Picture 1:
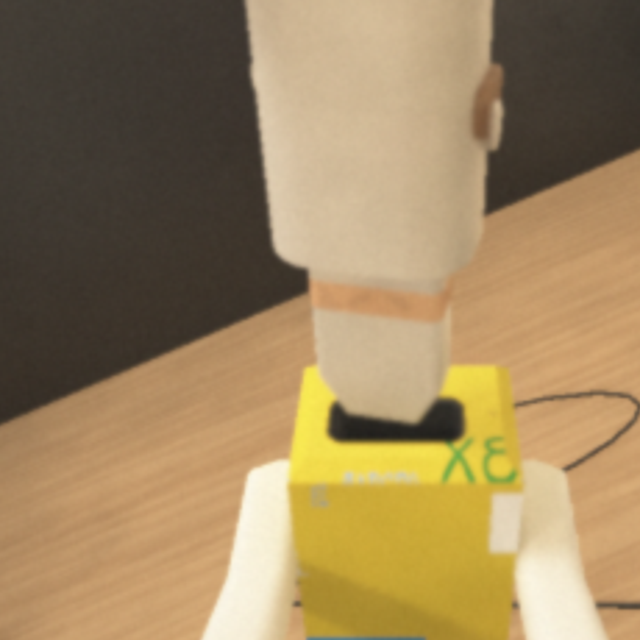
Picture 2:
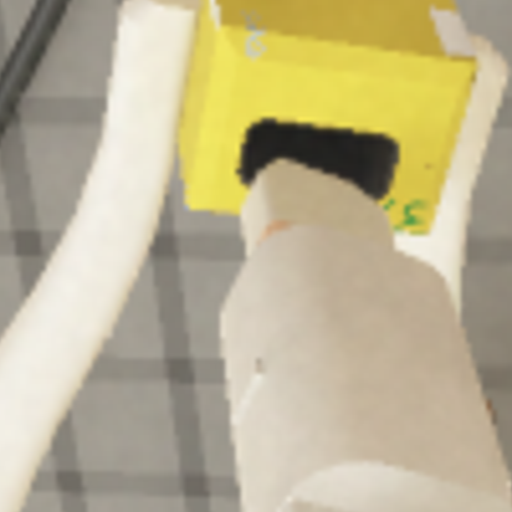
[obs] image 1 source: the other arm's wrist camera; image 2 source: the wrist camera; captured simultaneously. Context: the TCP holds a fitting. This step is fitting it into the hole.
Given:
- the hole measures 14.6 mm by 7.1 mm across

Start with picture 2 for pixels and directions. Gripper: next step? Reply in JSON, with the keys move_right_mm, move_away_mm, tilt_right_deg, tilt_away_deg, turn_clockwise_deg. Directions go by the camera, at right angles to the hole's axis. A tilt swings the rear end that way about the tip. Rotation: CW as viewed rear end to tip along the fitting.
{"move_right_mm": 1.5, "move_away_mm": -0.7, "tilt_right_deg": 0, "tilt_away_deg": 1, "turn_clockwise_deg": -13}
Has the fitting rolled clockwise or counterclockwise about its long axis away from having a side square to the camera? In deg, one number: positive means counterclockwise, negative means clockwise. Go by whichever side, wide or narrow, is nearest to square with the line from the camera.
-35
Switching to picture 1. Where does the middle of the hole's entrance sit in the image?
(396, 419)
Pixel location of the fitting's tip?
(385, 407)
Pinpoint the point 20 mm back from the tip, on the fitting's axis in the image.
(380, 248)
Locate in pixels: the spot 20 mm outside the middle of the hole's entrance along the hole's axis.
(393, 268)
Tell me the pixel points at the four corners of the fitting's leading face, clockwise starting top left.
(354, 391), (426, 402), (419, 423), (344, 412)
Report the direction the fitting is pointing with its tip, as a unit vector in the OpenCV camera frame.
[0.01, 0.81, 0.59]
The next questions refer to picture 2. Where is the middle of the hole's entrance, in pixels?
(318, 162)
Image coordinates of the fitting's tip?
(308, 186)
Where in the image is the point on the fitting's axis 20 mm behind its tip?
(334, 303)
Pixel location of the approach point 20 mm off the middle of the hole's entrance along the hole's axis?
(345, 278)
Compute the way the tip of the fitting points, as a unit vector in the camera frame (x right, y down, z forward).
[-0.18, -0.62, 0.76]
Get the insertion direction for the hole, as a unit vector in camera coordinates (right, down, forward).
[-0.18, -0.64, 0.75]
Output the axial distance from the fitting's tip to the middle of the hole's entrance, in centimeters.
0.28 cm
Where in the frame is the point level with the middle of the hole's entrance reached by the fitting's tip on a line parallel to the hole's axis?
(305, 171)
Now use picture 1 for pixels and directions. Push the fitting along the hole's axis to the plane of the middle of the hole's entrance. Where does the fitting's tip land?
(386, 426)
